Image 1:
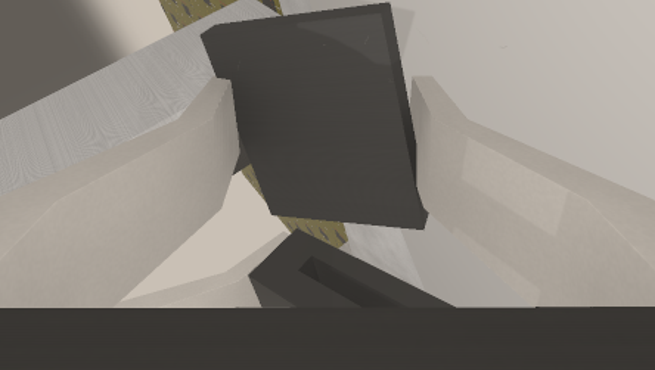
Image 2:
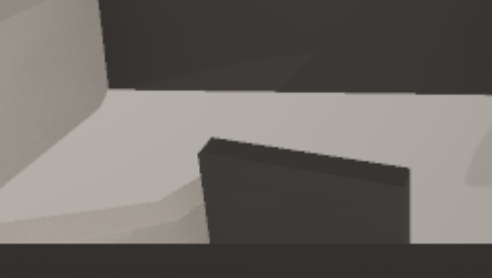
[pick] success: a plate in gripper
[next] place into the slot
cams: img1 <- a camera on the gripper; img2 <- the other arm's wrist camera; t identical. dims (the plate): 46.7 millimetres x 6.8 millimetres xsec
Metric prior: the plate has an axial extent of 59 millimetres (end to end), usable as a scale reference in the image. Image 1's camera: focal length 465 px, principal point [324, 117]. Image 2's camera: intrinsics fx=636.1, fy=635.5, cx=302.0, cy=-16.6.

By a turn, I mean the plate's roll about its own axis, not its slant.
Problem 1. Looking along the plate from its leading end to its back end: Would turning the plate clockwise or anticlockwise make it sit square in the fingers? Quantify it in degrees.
Clockwise, 23°
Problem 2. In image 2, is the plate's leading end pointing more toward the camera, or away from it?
Toward
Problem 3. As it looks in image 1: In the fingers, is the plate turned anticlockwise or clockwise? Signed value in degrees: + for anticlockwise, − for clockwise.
-23
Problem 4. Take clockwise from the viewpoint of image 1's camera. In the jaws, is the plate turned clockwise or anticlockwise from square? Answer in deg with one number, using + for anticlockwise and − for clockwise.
-23
